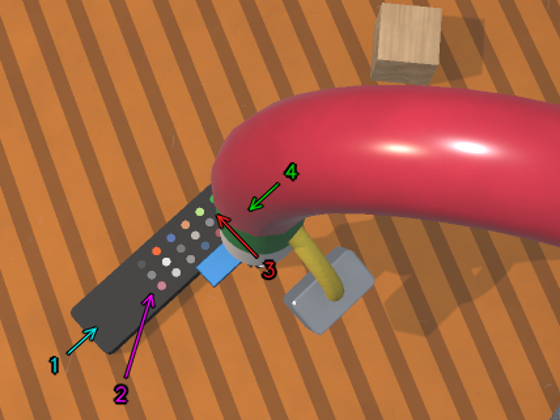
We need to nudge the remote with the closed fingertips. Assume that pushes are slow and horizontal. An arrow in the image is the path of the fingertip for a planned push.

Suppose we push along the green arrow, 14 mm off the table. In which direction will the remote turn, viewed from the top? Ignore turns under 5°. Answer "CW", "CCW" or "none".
none
